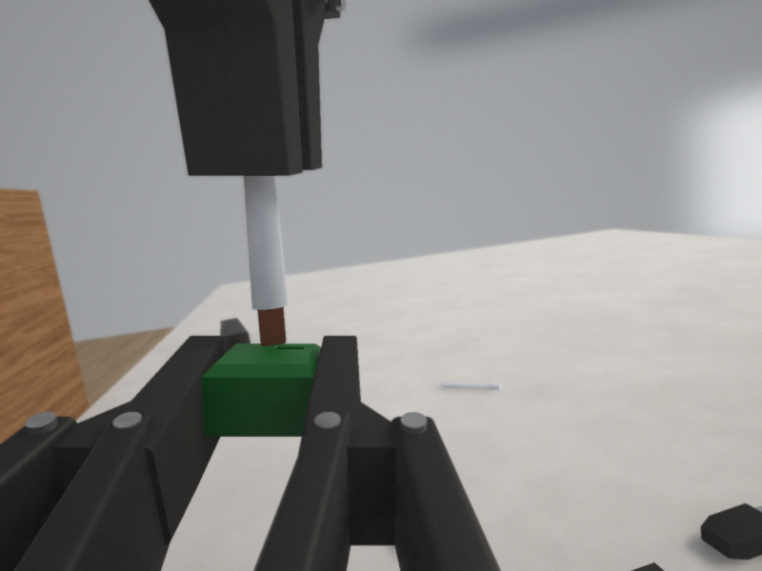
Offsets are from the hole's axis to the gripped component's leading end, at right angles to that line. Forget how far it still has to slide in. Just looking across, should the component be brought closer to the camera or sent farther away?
closer

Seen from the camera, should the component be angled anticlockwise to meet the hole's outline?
No

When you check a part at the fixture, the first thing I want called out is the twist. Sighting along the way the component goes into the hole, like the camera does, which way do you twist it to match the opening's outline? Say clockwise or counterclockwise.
clockwise

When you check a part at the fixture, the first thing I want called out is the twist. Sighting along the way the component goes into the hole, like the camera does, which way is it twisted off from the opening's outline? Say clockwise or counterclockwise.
counterclockwise

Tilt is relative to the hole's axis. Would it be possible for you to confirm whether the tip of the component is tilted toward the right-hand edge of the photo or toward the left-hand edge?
It is tilted toward the right-hand edge.

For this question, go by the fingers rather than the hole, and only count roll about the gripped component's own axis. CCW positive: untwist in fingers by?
-30°

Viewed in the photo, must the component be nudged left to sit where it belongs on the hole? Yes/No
No

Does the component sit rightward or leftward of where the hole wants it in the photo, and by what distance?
Leftward, 3.7 mm

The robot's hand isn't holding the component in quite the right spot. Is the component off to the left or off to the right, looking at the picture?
It's off to the left.

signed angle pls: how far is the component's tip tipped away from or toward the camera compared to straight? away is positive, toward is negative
+8°

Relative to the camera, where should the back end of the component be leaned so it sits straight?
Away from the camera

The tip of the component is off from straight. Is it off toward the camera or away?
away
